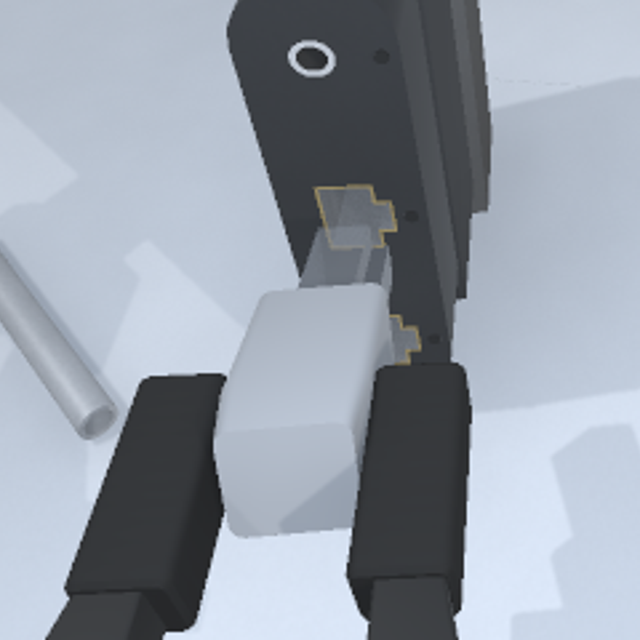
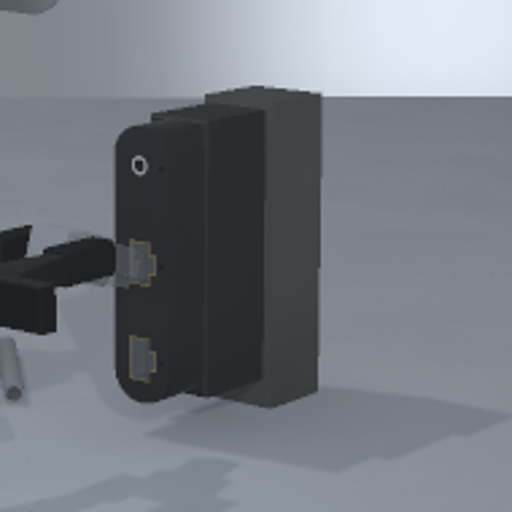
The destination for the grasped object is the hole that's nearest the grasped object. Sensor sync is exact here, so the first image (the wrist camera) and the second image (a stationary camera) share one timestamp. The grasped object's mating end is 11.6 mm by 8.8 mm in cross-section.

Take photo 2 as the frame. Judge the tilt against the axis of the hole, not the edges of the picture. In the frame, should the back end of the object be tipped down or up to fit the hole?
down
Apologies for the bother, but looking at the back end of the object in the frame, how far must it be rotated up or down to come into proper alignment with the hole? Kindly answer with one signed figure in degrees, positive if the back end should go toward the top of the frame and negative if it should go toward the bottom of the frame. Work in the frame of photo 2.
-16.8°
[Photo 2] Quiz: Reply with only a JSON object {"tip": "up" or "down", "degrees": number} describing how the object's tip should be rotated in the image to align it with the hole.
{"tip": "up", "degrees": 16.8}
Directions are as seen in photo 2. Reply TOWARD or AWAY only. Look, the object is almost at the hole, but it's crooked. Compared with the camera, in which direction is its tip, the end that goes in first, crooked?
AWAY
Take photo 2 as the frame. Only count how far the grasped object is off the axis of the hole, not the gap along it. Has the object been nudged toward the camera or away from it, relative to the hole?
Toward it
